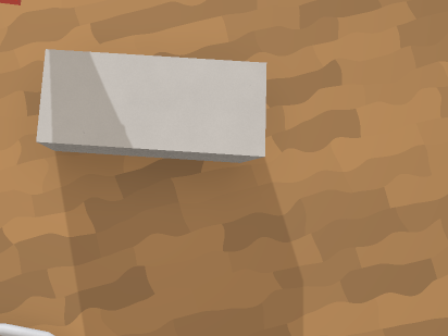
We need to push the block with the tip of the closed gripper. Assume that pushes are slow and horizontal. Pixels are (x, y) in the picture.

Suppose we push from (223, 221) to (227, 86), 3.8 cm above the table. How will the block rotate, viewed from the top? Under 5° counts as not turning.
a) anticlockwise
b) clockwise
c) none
a
